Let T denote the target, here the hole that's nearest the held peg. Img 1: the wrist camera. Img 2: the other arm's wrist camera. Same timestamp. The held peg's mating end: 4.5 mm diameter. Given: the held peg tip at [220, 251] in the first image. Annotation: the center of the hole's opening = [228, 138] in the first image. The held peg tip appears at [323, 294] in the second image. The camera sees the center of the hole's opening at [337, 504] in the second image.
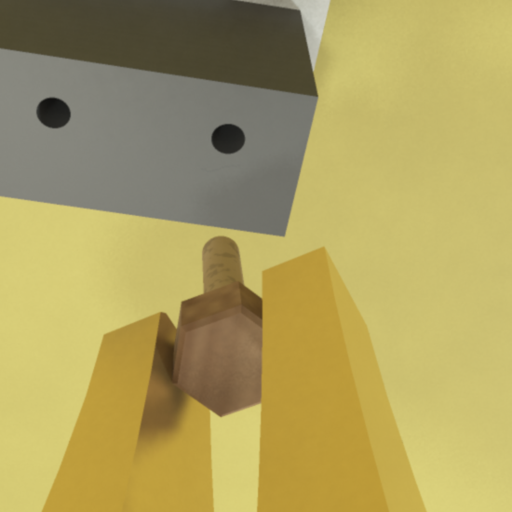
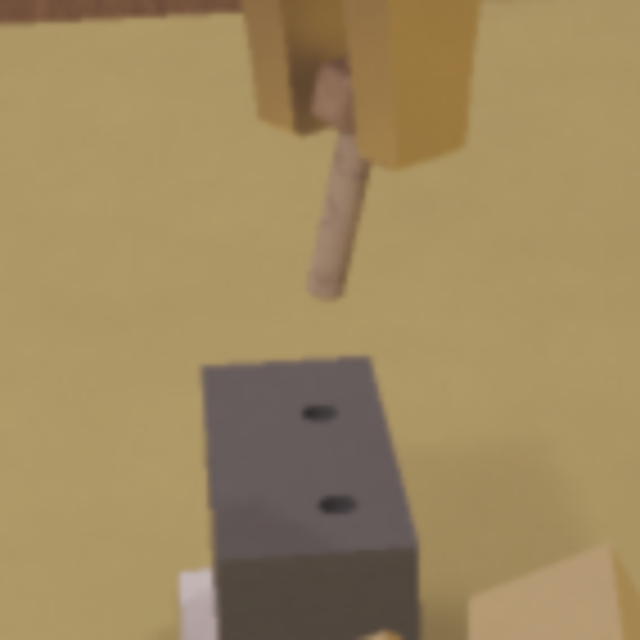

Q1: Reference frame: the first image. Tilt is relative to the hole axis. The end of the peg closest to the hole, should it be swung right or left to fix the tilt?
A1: It should be swung right.

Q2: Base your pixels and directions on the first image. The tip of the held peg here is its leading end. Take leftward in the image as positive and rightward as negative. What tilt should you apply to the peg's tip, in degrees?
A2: -2°

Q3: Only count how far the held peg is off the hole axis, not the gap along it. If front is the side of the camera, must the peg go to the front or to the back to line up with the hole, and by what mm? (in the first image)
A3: To the front, 1 mm.

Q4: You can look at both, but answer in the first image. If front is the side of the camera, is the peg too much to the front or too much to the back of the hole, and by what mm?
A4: Too much to the back, 1 mm.

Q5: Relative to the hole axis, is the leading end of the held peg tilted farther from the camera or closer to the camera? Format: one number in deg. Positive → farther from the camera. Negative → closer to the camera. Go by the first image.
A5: 12

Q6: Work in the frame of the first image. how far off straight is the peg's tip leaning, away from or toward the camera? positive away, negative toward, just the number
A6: +12°

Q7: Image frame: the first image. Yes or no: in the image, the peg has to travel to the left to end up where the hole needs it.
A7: No

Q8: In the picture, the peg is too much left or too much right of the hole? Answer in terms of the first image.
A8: Too much left
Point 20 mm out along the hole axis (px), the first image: [228, 211]
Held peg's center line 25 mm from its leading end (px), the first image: [229, 350]
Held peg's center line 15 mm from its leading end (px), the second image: [349, 177]
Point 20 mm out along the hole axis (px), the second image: [334, 358]
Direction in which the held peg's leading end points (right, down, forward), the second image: [-0.21, 0.89, 0.40]
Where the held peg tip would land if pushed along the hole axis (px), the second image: [329, 501]
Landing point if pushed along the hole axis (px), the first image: [221, 143]
